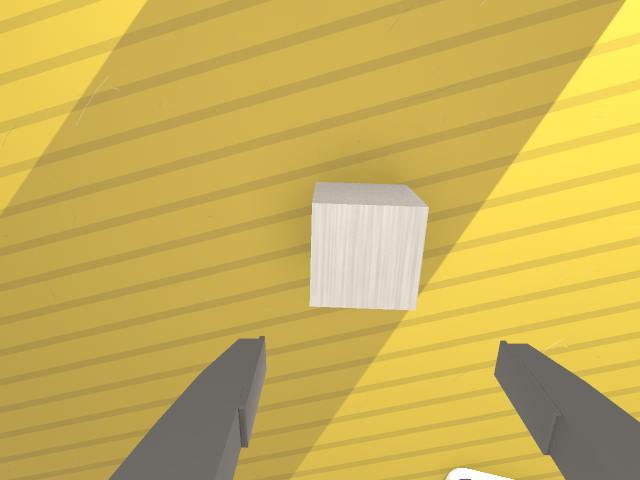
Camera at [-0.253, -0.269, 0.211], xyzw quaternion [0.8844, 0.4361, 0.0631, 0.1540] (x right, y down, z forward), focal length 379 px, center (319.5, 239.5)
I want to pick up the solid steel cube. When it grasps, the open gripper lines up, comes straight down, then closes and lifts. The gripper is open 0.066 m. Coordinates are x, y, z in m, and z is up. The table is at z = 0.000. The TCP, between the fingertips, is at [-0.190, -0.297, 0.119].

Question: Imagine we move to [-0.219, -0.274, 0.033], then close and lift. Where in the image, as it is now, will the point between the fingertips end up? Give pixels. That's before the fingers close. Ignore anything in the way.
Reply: [364, 176]

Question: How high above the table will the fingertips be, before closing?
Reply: 0.033 m

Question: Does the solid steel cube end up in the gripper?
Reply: No
